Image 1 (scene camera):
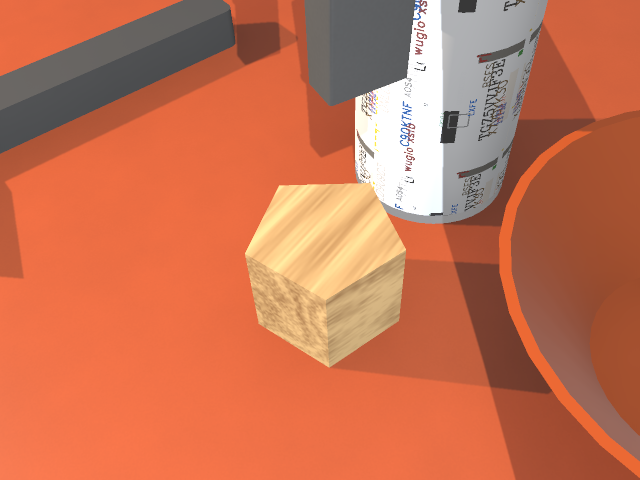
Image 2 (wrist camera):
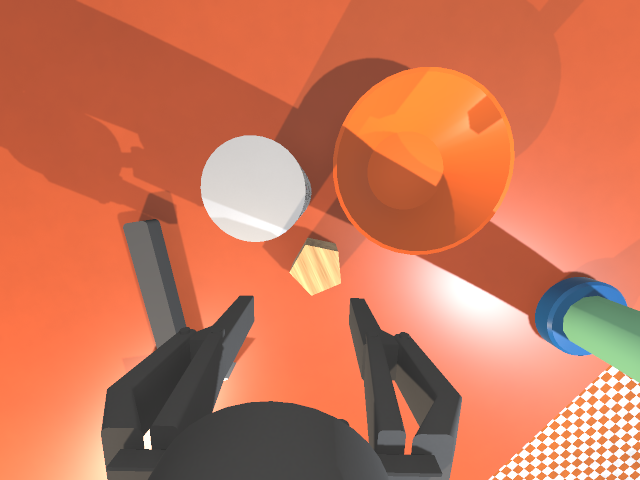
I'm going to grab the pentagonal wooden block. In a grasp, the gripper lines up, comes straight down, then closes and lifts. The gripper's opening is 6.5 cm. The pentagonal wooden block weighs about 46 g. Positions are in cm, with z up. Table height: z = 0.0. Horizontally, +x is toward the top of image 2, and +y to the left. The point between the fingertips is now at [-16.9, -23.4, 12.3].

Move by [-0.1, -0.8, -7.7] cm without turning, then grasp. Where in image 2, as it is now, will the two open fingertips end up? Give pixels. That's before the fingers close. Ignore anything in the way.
[281, 275] and [348, 277]

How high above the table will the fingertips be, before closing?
4.6 cm

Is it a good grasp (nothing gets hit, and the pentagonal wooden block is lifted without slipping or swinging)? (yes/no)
no

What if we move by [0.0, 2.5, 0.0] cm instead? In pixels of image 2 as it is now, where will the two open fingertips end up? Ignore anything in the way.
[217, 309] and [313, 311]

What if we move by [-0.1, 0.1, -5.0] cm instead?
[267, 284] and [342, 286]

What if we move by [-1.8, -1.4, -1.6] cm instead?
[279, 321] and [365, 323]

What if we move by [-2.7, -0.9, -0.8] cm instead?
[271, 339] and [360, 341]
